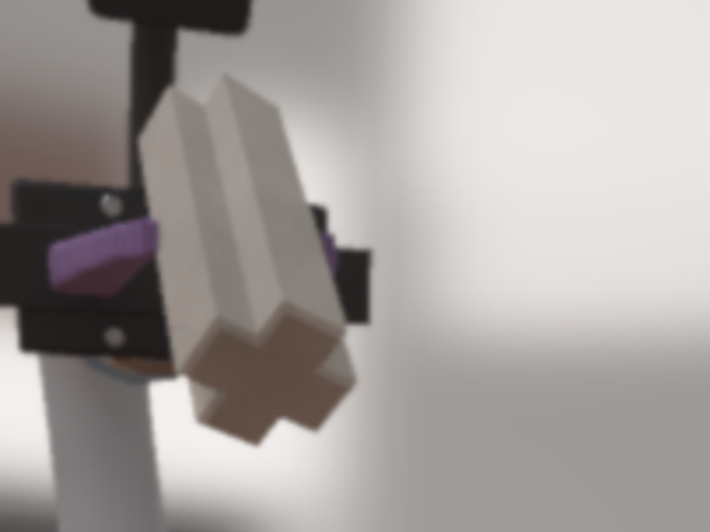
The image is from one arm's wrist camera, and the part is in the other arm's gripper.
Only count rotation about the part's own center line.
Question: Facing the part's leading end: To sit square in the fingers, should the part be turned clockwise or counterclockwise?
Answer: Counterclockwise
